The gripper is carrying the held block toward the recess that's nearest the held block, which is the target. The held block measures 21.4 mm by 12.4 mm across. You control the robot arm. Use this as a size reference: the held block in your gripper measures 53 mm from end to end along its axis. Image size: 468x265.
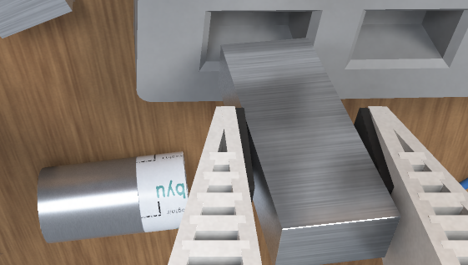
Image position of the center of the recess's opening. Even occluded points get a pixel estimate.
(258, 41)

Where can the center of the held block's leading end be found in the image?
(262, 61)

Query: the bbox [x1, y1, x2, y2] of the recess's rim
[206, 15, 314, 66]

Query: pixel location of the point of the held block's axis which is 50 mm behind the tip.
(331, 231)

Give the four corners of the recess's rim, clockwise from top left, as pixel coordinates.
(212, 16), (314, 15), (301, 64), (206, 66)

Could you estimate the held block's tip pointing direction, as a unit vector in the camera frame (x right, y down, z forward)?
[-0.12, -0.63, 0.77]

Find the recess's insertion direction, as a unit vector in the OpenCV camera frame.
[-0.06, -0.66, 0.75]

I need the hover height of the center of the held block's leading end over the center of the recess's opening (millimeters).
4.5 mm

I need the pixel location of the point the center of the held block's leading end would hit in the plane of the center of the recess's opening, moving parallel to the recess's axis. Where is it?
(258, 49)

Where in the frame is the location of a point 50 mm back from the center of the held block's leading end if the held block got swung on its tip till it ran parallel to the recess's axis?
(311, 240)

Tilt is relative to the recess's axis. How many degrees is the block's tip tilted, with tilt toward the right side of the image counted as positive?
-4°

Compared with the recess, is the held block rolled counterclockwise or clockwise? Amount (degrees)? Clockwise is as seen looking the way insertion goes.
counterclockwise, 2 deg

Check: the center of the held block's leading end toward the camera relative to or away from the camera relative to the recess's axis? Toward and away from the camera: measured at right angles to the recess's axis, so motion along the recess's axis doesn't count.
away

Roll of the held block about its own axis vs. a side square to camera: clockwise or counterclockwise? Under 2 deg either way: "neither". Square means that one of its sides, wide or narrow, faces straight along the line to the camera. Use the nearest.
clockwise
